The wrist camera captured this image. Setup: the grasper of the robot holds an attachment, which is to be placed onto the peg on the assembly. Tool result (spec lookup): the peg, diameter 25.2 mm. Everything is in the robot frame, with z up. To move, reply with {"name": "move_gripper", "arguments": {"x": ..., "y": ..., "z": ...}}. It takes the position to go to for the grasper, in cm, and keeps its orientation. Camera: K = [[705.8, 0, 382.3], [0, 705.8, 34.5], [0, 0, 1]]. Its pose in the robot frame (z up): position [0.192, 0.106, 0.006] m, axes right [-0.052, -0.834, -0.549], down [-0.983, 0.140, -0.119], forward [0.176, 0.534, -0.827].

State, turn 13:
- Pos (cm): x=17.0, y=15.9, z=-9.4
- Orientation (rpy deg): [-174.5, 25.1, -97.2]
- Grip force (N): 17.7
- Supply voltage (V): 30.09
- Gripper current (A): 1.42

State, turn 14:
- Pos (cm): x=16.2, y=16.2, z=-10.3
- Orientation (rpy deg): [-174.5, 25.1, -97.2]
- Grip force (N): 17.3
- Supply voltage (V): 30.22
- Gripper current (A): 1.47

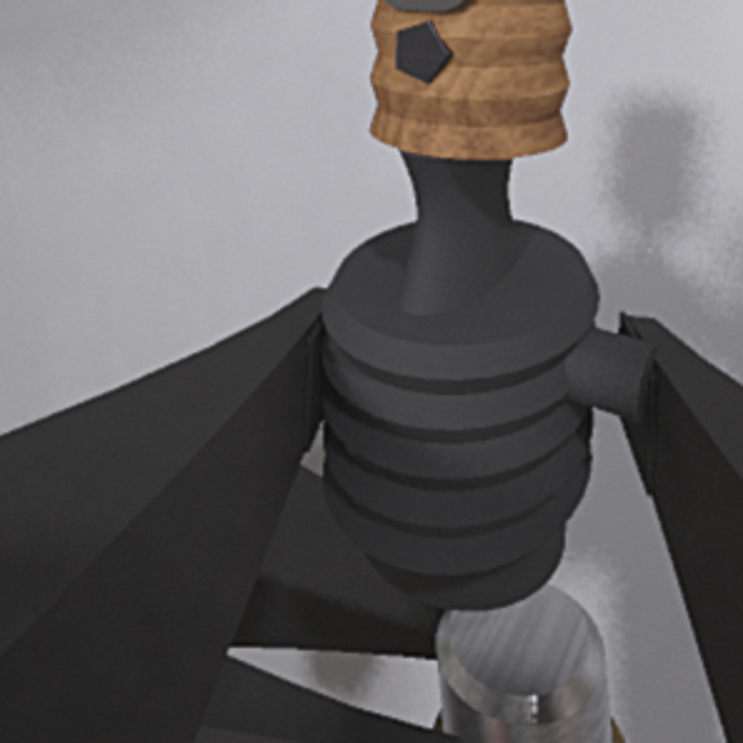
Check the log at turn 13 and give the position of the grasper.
x=17.0, y=15.9, z=-9.4
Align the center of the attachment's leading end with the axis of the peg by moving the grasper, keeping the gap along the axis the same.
{"name": "move_gripper", "arguments": {"x": 16.2, "y": 15.5, "z": -10.7}}
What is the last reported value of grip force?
17.3 N
